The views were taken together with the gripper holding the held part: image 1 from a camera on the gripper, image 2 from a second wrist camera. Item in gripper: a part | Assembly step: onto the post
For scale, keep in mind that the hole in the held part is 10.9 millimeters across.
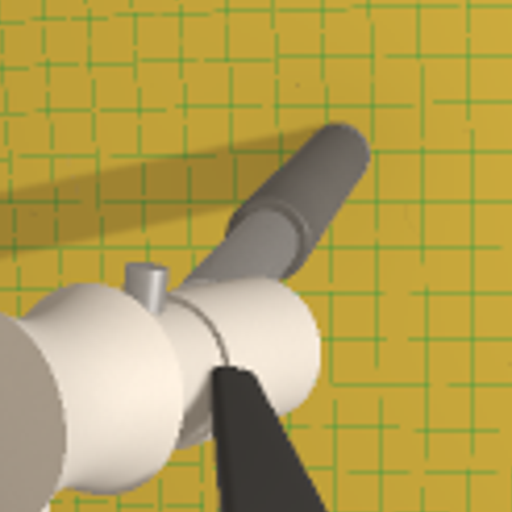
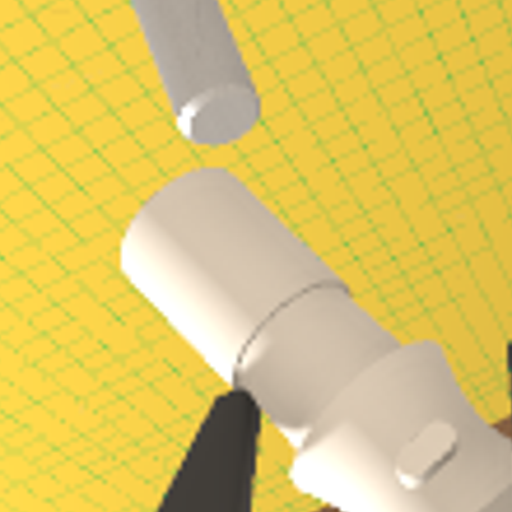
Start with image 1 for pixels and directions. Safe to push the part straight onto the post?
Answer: No. Swing the part's rear end 19.9° right and 5.8° toward the bottom of the picture, pivoting on its leading end. Shift the part 9.7 mm left. Then guide it straight on.
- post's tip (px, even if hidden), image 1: [201, 319]
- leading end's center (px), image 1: [258, 347]
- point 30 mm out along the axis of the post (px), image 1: [146, 385]
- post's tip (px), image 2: [223, 120]
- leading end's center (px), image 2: [179, 224]
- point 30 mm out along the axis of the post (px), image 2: [300, 309]
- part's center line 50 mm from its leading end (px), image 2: [460, 508]
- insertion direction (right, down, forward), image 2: [-0.36, -0.79, 0.49]
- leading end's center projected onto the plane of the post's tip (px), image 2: [153, 154]
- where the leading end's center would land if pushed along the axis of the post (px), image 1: [273, 324]
